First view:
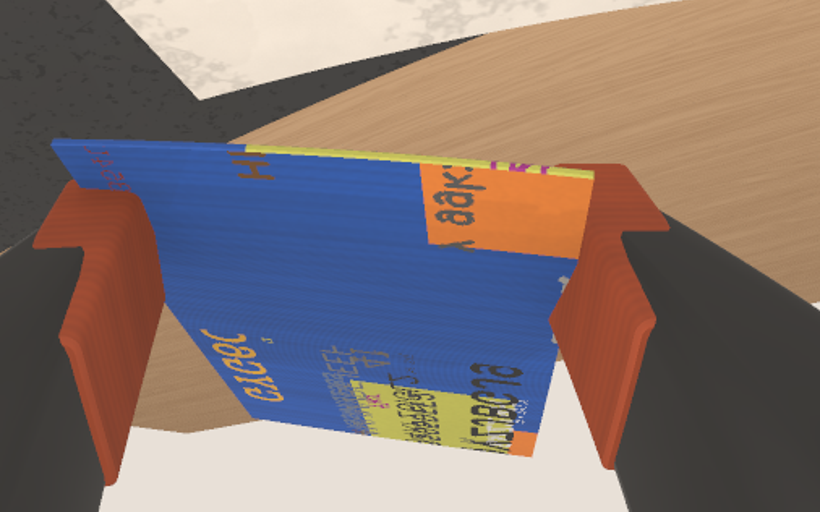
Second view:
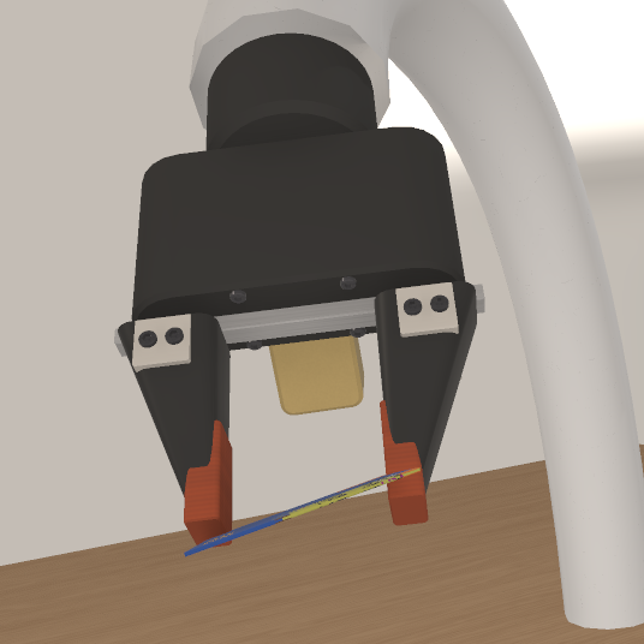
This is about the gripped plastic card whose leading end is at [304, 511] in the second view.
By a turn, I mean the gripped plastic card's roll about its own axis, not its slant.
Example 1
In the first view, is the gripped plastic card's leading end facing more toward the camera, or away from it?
away
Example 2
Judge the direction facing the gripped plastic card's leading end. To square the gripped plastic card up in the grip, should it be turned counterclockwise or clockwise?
clockwise
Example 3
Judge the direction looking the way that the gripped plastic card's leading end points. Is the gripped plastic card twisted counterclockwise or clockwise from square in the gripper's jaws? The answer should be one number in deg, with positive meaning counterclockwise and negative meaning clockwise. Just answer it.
-13
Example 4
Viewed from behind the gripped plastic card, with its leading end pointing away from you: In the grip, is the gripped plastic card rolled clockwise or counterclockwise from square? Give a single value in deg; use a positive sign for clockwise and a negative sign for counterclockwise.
13
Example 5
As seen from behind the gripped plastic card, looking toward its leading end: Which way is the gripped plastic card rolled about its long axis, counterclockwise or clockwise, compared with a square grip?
clockwise
